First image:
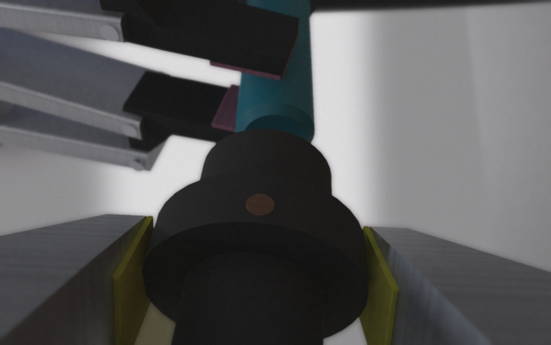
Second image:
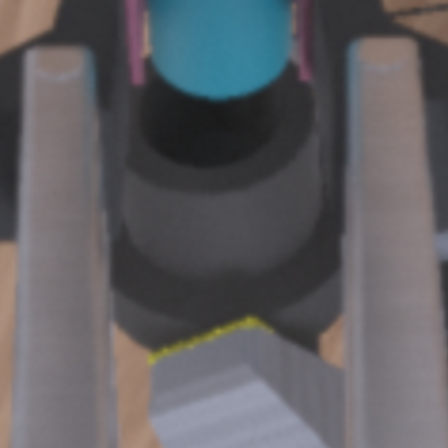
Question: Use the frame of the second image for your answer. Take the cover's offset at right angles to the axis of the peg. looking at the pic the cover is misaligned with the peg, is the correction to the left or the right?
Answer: to the right
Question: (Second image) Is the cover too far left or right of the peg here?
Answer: left
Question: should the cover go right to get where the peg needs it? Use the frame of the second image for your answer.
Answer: yes
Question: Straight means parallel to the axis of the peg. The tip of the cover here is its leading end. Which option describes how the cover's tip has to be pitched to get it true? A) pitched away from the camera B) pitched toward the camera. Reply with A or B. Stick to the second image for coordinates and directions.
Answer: B
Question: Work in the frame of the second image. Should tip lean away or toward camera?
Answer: toward
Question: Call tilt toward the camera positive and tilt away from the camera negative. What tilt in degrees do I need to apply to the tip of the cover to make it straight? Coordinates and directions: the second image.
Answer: +3°
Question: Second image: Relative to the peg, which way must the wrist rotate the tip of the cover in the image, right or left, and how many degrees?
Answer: Right, 3 degrees
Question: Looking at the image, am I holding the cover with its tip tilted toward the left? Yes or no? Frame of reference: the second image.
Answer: Yes
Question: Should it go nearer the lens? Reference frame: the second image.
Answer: No
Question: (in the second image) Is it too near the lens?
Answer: Yes
